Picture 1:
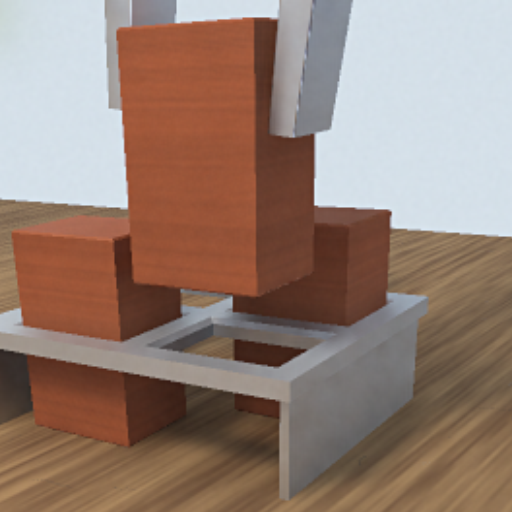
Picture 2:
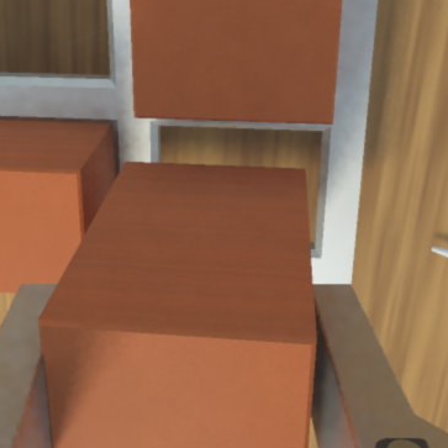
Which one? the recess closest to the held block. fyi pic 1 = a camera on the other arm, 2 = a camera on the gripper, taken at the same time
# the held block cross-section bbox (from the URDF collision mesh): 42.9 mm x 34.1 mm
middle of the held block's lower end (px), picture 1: (223, 279)
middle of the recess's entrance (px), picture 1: (241, 339)
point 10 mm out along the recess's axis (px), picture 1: (240, 308)
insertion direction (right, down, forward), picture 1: [0.04, 0.91, 0.42]
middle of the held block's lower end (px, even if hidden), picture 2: (214, 227)
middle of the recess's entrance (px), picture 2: (237, 191)
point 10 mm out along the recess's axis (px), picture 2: (235, 206)
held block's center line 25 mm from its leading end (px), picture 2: (203, 279)
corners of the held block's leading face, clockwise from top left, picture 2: (129, 163), (302, 170), (294, 289), (134, 279)
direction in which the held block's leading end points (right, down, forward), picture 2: [0.13, -0.38, 0.91]
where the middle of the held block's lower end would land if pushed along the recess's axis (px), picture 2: (220, 196)
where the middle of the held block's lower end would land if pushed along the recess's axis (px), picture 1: (225, 339)
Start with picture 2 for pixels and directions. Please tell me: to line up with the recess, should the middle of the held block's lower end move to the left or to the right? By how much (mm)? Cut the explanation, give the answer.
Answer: 4.4 mm right
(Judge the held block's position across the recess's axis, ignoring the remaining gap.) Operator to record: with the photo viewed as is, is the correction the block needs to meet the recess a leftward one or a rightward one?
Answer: Rightward
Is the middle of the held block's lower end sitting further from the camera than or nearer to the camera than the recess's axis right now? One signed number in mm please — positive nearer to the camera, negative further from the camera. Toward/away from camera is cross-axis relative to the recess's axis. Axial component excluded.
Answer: -2.5
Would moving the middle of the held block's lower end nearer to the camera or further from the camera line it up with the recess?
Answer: nearer
